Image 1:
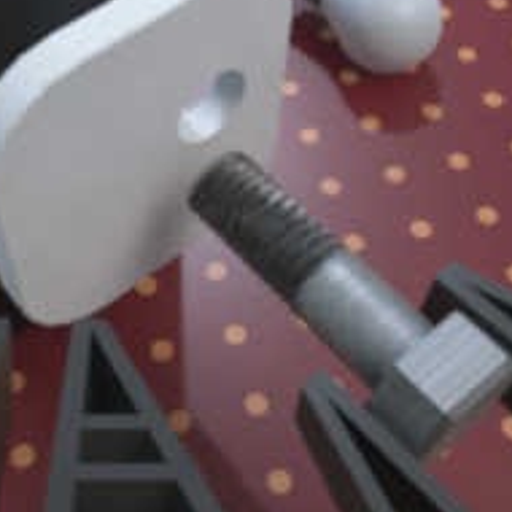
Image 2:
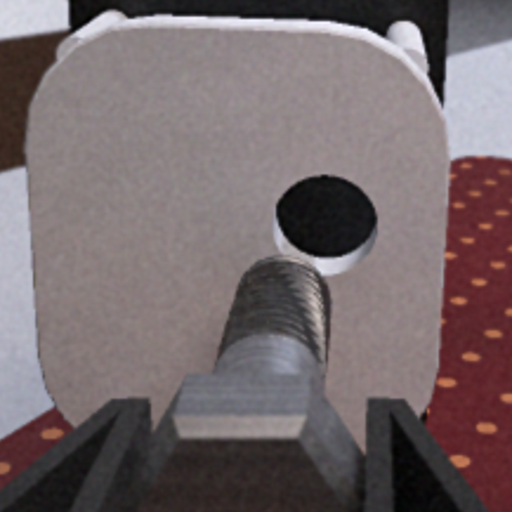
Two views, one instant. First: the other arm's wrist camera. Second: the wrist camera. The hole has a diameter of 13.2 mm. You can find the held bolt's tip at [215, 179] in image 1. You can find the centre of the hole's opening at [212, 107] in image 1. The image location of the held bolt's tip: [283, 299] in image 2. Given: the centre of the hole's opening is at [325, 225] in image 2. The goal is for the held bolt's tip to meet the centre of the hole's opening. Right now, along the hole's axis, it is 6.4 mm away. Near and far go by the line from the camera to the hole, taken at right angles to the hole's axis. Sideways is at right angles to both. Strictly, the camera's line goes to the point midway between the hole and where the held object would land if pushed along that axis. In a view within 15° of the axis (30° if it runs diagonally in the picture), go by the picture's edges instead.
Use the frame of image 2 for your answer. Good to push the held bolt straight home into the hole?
No. Move the held bolt 3.6 mm to the right and 8.0 mm toward the viewer. Then slide it straight in.
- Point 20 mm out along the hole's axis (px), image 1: [306, 192]
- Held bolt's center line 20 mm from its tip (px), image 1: [309, 269]
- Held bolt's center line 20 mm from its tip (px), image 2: [270, 373]
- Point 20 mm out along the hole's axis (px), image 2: [318, 286]
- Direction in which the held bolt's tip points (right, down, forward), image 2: [0.00, -0.31, 0.95]
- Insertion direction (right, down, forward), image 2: [0.00, -0.31, 0.95]
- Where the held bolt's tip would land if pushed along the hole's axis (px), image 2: [287, 279]
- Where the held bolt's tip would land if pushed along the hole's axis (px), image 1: [188, 153]
